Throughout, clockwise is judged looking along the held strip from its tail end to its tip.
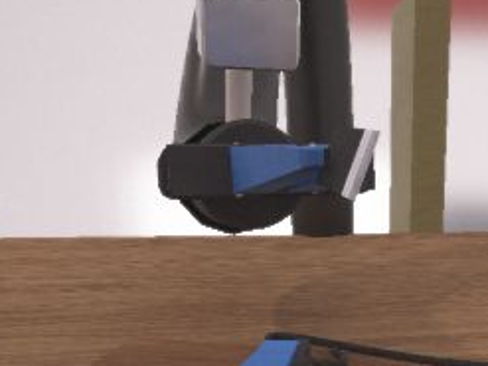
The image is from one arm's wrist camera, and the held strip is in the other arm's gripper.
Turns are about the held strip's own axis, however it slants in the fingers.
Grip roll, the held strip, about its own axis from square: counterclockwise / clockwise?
Counterclockwise
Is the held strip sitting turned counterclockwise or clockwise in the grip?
Counterclockwise
